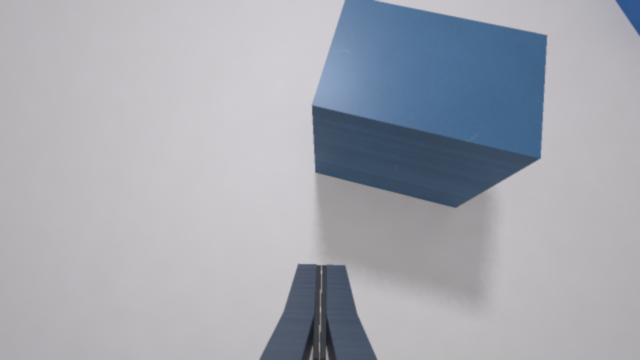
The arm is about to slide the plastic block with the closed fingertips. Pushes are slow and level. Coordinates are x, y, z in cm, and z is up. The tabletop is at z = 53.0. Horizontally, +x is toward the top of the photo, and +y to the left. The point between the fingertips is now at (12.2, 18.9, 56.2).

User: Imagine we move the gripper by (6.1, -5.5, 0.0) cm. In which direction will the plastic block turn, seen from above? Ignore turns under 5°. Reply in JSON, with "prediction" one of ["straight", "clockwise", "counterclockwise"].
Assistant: {"prediction": "counterclockwise"}
